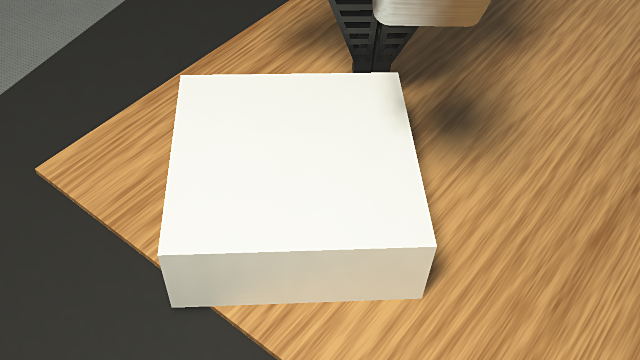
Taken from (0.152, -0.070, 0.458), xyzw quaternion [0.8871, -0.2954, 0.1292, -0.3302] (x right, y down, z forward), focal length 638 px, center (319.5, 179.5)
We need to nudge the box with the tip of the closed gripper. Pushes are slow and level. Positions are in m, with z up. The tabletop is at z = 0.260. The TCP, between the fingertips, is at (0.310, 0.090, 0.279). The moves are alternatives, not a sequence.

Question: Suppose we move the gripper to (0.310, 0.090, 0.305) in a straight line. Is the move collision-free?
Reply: Yes

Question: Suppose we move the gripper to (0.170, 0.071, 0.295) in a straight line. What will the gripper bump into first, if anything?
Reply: The box

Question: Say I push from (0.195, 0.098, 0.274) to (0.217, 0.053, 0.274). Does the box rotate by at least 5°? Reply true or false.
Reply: true

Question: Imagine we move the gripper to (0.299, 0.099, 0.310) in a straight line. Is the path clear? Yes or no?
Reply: Yes

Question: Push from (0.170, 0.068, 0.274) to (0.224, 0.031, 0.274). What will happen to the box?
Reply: It slides, and turns counterclockwise by about 35° (seen from above).

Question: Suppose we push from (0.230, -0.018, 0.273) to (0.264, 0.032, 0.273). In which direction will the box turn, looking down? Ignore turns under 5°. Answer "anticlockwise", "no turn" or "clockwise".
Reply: anticlockwise

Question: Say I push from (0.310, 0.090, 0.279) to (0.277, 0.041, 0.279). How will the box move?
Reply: It slides, and turns clockwise by about 30° (seen from above).

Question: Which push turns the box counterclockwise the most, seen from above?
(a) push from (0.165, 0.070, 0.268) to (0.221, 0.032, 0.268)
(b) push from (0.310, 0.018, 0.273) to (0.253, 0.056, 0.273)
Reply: (a)

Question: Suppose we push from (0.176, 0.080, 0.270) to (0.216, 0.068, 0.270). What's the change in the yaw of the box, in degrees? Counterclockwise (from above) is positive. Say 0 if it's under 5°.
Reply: 0

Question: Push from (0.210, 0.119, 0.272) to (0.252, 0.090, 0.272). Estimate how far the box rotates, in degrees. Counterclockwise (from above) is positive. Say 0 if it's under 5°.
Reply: -25

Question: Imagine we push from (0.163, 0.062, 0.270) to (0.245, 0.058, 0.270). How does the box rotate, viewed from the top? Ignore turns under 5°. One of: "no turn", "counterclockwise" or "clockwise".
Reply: counterclockwise
